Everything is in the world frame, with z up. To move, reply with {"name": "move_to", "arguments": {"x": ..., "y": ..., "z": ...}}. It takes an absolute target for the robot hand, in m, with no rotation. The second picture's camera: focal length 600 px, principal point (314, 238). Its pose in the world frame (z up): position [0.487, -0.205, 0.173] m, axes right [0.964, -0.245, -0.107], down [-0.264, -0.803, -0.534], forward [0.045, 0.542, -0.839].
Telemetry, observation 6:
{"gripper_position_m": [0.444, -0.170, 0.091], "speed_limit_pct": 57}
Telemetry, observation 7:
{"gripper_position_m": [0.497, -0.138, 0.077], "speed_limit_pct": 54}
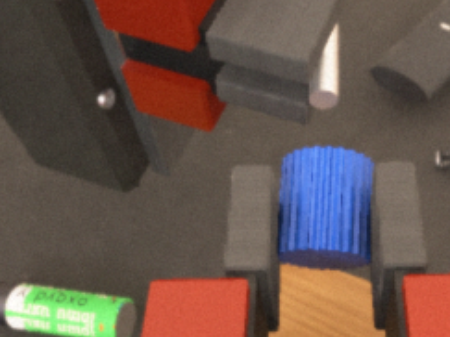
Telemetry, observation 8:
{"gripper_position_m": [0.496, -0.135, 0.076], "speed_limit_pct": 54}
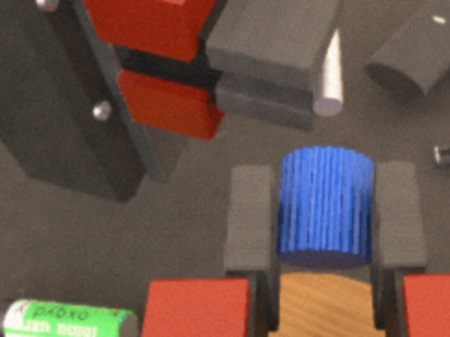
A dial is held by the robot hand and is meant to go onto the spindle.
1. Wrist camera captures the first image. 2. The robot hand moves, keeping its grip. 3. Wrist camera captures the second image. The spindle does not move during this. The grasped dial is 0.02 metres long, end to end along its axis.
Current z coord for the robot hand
0.076 m

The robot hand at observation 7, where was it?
[0.497, -0.138, 0.077]
